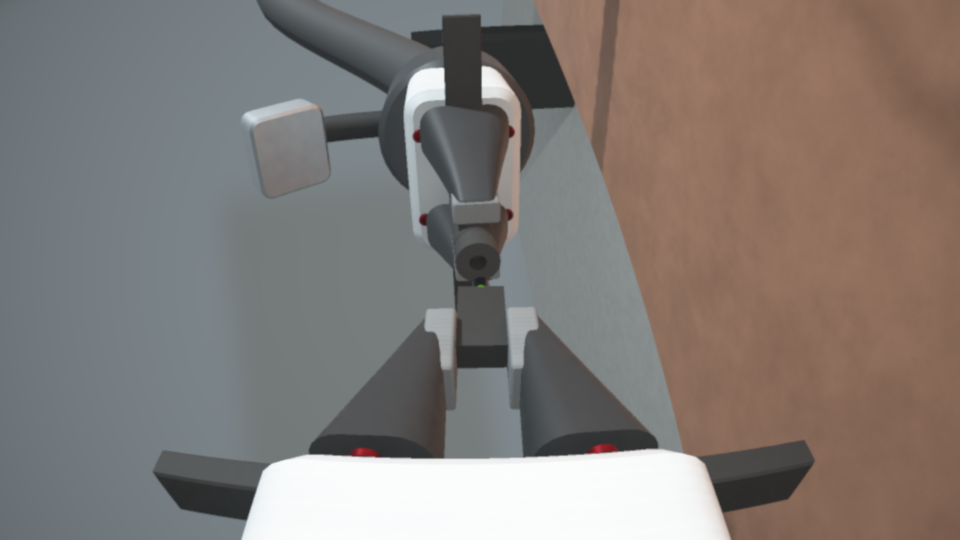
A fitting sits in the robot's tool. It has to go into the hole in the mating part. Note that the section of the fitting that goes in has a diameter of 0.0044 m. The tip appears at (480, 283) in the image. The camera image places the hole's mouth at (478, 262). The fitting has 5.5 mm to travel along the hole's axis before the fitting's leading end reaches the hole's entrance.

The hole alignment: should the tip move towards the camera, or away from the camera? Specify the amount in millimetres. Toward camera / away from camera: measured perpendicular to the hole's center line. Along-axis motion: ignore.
towards, 3 mm
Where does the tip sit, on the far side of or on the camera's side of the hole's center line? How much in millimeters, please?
far side, 3 mm
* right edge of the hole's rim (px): (486, 261)
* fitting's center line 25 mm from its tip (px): (482, 350)
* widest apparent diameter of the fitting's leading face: 17 px
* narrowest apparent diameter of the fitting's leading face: 13 px
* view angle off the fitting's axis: 37°
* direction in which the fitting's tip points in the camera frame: [-0.01, -0.58, 0.82]
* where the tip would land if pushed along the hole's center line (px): (478, 271)
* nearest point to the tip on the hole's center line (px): (480, 274)
